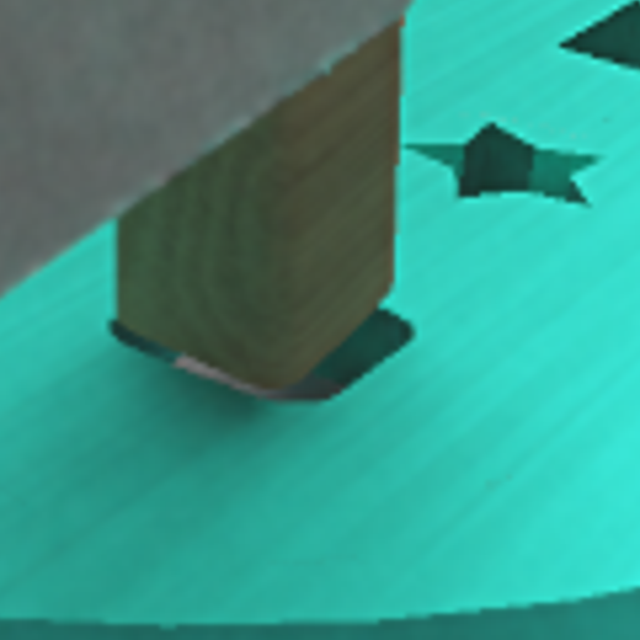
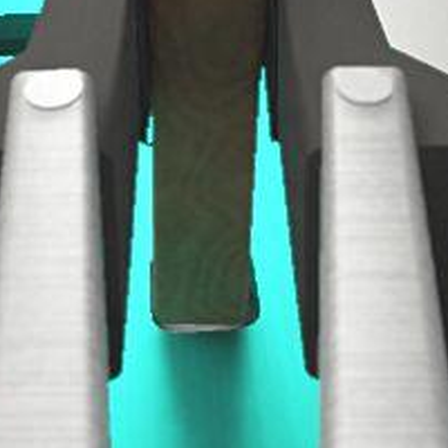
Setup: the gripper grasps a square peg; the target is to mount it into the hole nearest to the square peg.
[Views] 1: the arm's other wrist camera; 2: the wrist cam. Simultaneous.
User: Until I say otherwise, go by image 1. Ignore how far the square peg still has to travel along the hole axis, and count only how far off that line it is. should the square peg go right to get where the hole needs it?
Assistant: yes
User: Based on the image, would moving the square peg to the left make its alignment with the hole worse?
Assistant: Yes
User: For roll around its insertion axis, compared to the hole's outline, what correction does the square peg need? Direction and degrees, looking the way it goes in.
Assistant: Counterclockwise 3.8°
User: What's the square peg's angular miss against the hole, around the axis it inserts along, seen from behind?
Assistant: 3.8 degrees clockwise
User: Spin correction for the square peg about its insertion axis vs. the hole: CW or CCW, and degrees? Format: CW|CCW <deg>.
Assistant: CCW 3.8
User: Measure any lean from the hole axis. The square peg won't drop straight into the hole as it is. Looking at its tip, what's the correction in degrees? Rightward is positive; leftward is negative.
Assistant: -5.8°
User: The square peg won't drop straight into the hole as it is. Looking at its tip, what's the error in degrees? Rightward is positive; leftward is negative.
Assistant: +5.8°
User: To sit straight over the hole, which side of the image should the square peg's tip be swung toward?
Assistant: Left
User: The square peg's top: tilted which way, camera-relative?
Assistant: Toward the camera.
